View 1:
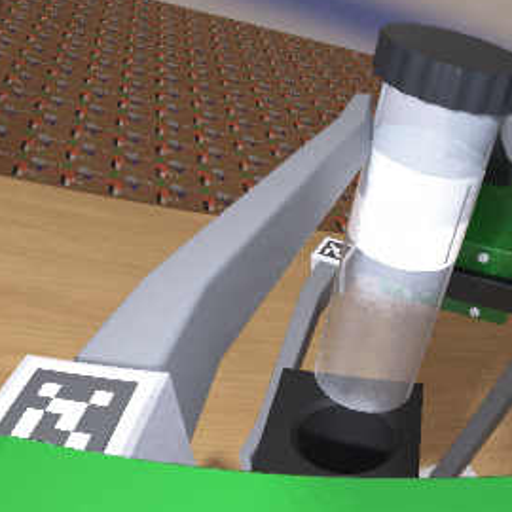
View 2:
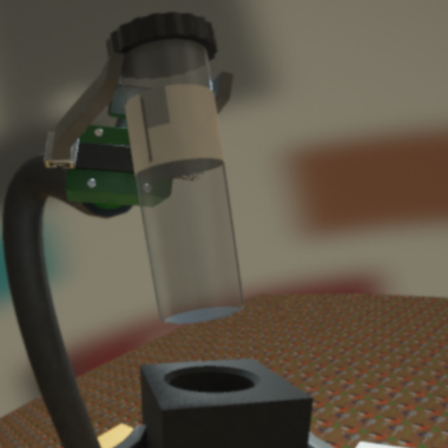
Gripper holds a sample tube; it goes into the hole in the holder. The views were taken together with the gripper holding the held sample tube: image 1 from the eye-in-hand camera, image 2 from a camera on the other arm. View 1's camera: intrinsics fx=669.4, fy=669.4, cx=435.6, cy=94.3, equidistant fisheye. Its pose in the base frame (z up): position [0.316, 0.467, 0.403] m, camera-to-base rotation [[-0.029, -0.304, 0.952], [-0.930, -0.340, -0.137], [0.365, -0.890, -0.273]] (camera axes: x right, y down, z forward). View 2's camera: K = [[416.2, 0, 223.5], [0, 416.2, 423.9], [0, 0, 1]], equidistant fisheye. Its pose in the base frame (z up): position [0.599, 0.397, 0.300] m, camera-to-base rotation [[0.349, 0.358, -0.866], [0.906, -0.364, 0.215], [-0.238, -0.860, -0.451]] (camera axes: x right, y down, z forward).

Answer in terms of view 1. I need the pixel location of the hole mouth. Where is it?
(346, 433)
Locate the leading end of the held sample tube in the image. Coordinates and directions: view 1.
(362, 379)
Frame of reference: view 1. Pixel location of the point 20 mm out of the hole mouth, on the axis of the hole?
(347, 387)
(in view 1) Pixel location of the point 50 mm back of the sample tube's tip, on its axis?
(403, 238)
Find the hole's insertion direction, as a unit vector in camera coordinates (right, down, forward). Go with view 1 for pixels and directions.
[-0.09, 0.95, 0.29]
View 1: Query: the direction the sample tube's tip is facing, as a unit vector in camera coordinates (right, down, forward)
[-0.26, 0.92, 0.29]
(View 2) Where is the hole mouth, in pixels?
(212, 377)
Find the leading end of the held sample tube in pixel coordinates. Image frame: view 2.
(202, 314)
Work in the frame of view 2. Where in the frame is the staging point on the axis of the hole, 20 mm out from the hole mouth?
(213, 322)
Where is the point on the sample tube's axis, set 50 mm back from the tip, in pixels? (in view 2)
(179, 169)
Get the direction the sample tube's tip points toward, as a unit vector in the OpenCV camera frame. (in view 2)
[0.14, 0.90, 0.42]
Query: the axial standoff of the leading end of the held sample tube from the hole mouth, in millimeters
23.0 mm
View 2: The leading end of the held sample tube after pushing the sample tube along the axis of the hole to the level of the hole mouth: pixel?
(201, 379)
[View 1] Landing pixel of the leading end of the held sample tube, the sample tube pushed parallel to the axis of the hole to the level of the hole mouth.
(360, 432)
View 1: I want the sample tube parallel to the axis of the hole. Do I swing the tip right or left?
right
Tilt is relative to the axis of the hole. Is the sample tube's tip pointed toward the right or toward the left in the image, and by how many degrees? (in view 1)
Toward the left, 10°
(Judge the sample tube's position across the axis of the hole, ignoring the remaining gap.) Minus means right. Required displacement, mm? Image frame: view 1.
4.4 mm
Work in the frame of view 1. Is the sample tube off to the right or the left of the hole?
It's off to the right.
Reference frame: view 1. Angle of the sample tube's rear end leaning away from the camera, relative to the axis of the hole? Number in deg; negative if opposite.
-1
